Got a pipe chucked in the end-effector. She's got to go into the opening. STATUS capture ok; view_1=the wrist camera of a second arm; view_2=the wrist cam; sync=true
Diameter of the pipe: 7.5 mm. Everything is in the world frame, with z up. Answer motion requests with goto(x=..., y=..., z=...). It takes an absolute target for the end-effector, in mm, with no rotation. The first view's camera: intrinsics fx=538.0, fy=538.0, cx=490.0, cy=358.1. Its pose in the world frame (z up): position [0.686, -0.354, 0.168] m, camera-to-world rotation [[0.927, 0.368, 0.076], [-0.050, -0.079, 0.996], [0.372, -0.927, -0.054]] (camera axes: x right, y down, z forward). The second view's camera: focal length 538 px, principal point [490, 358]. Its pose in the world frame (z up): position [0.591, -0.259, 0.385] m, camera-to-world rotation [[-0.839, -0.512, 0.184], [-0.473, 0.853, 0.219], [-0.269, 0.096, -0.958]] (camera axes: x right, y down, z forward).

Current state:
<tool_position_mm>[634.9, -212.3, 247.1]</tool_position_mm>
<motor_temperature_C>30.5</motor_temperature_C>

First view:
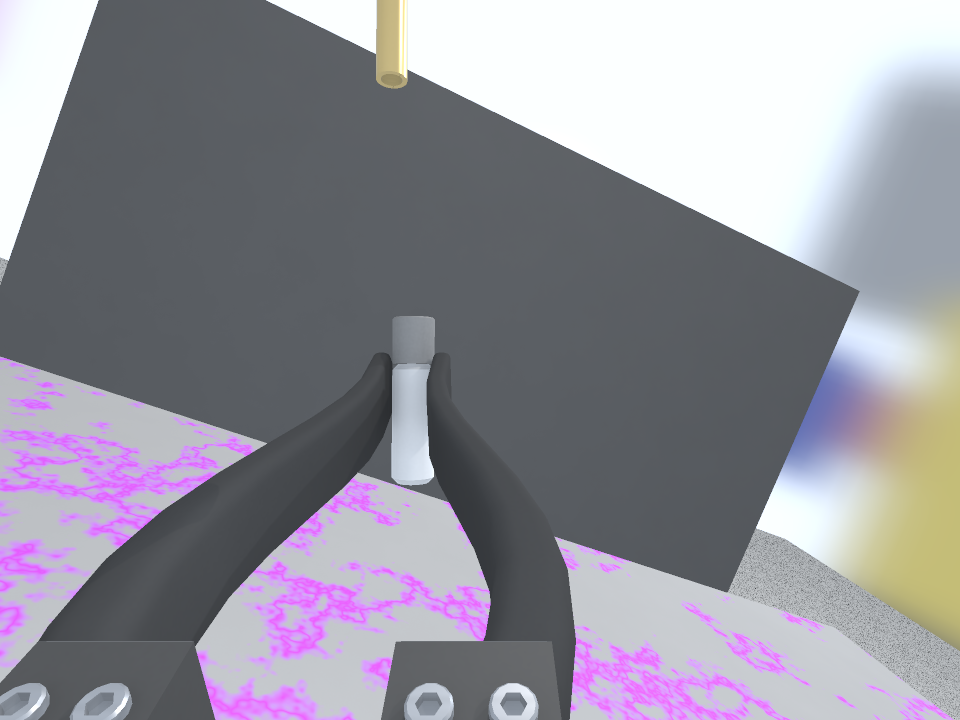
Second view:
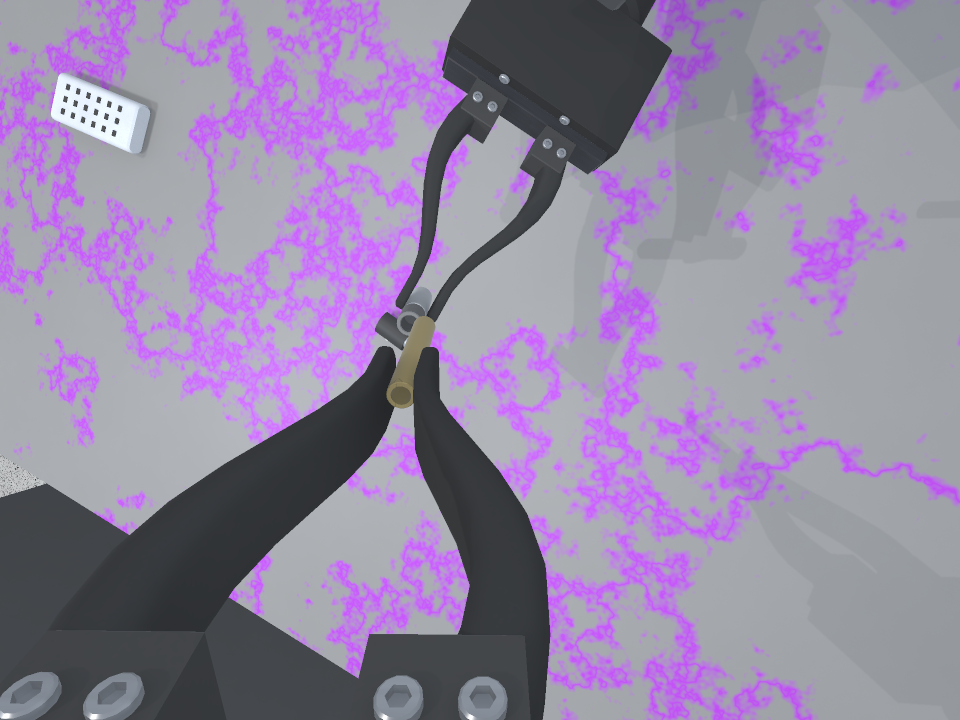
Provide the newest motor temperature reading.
30.5 C
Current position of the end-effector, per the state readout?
[634.9, -212.3, 247.1]
